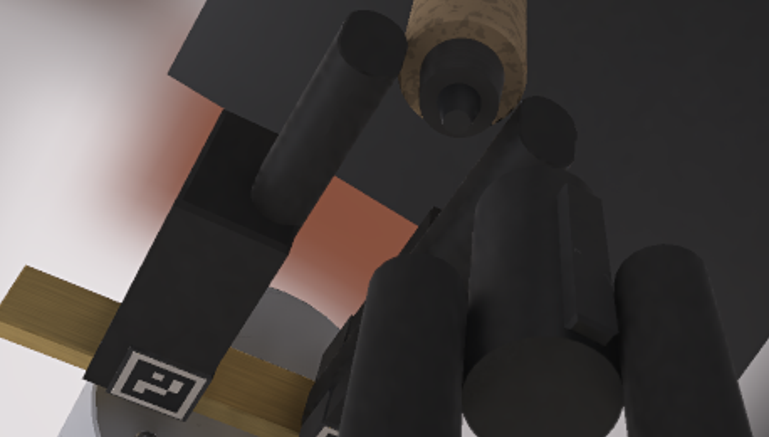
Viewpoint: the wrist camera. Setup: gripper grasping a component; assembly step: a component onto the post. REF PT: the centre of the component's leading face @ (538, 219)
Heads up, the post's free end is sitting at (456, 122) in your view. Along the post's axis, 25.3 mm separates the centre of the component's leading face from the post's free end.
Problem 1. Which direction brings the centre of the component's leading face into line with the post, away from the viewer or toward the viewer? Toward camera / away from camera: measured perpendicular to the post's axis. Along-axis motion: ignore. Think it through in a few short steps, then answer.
Leading end at (538, 219), post at (456, 122)
Gap along the axis ≈ 25.3 mm
Pushed straight on, it lands at (535, 131)
Its miss has a component of 6.1 px away from the viewer
Scale that way ≈ 5.33 px/mm
Offset = 6.1 / 5.33 = 1.1 mm
=> Toward
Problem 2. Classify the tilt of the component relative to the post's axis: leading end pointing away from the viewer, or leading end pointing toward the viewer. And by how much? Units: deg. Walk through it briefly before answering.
If it were straight, the component would be seen about 34° from end-on
It's seen about 34° from end-on
Its back end leans 34 - 34 = 0°
=> 0 deg
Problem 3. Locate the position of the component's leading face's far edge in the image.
(534, 271)
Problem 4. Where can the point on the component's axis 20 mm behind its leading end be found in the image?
(540, 310)
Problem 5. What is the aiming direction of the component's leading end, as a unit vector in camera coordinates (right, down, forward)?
[-0.03, -0.42, 0.91]
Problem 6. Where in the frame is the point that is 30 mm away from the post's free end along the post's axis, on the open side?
(444, 228)
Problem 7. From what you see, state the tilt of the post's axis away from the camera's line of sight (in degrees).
29 deg
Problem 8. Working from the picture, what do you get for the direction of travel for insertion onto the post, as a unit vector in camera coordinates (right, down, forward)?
[-0.03, -0.42, 0.91]
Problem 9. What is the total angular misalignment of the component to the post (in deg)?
0 deg
